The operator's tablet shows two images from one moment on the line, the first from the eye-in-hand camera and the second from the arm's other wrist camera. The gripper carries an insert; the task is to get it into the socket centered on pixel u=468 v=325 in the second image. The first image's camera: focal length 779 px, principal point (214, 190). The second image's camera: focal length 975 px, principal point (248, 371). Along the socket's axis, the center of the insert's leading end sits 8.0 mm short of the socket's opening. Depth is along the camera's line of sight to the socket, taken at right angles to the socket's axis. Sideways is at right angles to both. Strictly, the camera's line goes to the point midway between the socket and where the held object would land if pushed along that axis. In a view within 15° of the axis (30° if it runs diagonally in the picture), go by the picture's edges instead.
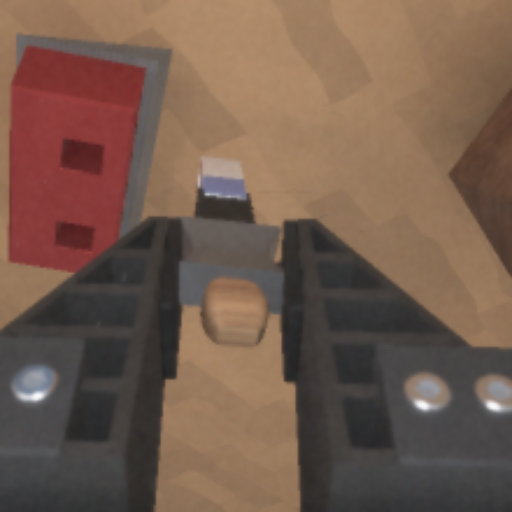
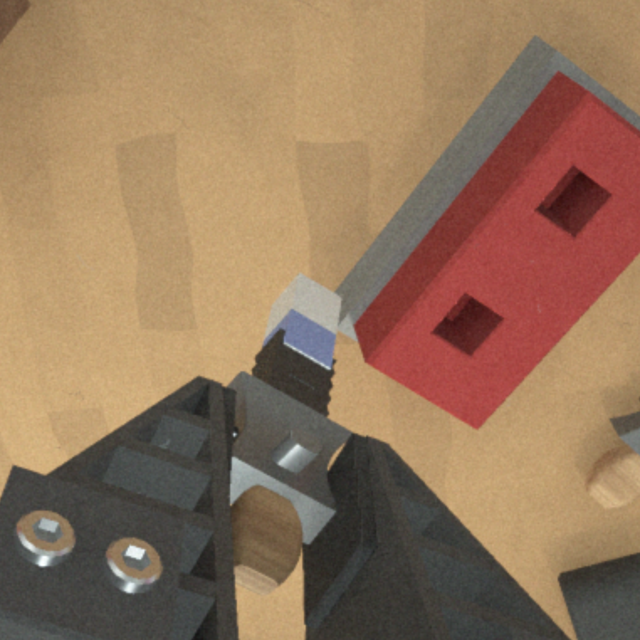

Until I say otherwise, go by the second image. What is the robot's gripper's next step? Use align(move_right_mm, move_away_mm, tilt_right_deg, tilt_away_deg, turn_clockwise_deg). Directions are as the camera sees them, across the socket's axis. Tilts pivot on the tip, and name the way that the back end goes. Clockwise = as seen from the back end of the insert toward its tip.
align(24.6, 21.5, 17, -7, 3)
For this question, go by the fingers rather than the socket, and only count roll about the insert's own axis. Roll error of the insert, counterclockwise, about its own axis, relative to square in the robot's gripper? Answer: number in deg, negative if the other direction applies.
-8
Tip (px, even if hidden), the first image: (217, 175)
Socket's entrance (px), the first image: (82, 157)
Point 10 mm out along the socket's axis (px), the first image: (74, 187)
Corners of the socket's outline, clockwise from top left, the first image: (63, 139), (104, 146), (100, 175), (60, 168)
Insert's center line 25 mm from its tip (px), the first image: (224, 230)
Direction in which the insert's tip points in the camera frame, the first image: [-0.05, -0.45, 0.89]
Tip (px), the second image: (306, 299)
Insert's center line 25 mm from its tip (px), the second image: (287, 399)
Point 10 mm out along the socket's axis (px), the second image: (482, 350)
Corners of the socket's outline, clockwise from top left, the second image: (465, 293), (504, 318), (471, 357), (432, 332)
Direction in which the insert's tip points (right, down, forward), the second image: [0.16, -0.67, 0.73]
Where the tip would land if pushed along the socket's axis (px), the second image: (302, 281)
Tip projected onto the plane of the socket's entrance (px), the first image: (219, 151)
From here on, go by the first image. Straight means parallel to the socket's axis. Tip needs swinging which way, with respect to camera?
Toward the camera.
